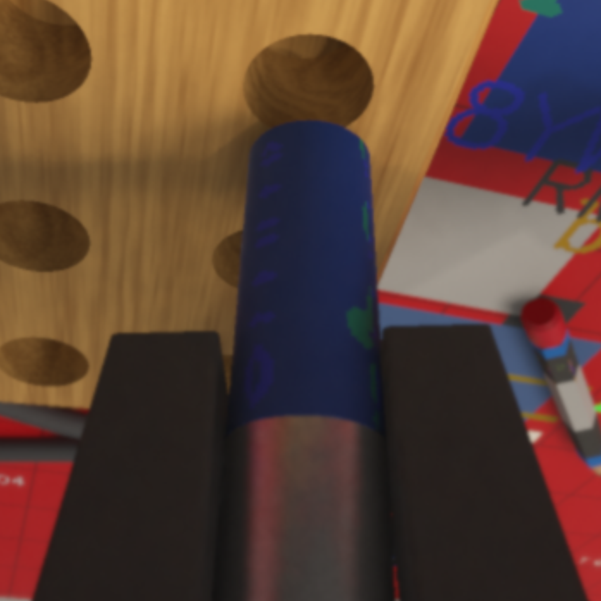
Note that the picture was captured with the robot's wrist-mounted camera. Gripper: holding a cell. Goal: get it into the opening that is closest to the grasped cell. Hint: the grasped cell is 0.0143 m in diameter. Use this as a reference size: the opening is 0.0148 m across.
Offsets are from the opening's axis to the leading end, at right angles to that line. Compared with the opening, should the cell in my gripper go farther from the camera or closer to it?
It should go closer to the camera.
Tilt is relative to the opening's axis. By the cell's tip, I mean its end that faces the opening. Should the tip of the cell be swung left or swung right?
It should be swung left.
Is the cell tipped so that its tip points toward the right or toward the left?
Its tip points toward the right.
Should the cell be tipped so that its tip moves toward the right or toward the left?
Its tip should move toward the left.
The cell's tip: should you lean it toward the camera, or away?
away
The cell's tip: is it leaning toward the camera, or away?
toward
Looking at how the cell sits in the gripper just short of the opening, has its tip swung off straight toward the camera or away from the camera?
Its tip has swung 6.7° toward the camera.
